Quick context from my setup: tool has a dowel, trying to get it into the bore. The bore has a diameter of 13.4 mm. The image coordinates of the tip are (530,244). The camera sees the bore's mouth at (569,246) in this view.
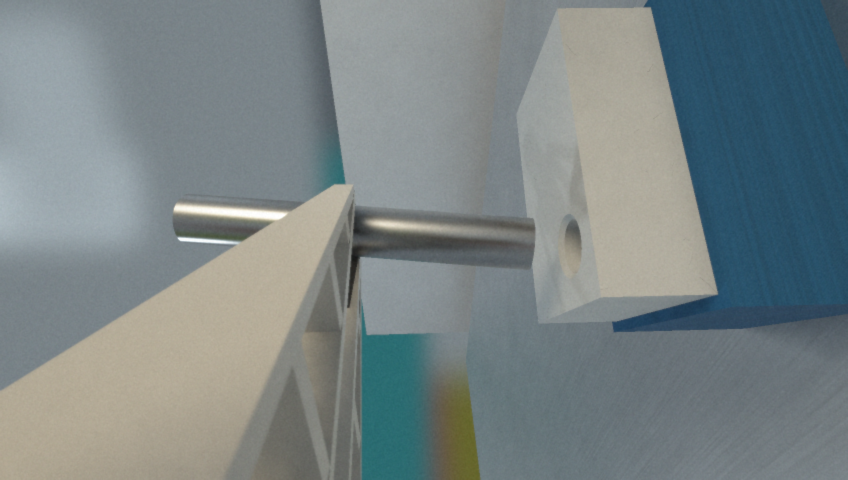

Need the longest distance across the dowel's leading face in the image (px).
52
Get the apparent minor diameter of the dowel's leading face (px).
9
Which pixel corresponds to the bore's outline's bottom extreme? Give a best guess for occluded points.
(569,273)
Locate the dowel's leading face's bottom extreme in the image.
(528,270)
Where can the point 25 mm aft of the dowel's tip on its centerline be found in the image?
(428,236)
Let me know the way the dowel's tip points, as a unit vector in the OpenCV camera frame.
[0.99, 0.08, -0.08]
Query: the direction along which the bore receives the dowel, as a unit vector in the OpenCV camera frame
[1.00, -0.02, 0.03]
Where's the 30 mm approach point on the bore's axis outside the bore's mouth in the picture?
(446,248)
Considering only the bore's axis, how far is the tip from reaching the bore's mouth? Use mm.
10 mm
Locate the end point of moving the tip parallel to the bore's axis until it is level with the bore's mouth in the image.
(569,243)
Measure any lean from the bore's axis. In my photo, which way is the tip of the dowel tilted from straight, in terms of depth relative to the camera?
Toward the camera
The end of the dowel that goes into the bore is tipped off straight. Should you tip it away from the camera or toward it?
away
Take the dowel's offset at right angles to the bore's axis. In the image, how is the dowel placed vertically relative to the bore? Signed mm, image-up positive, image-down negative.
+1 mm
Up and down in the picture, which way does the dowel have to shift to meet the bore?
Down
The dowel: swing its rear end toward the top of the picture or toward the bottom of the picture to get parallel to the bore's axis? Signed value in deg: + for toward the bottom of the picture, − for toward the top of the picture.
6
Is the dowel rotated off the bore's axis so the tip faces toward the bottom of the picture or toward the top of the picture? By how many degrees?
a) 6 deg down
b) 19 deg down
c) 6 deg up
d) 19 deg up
a
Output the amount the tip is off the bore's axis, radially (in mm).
1
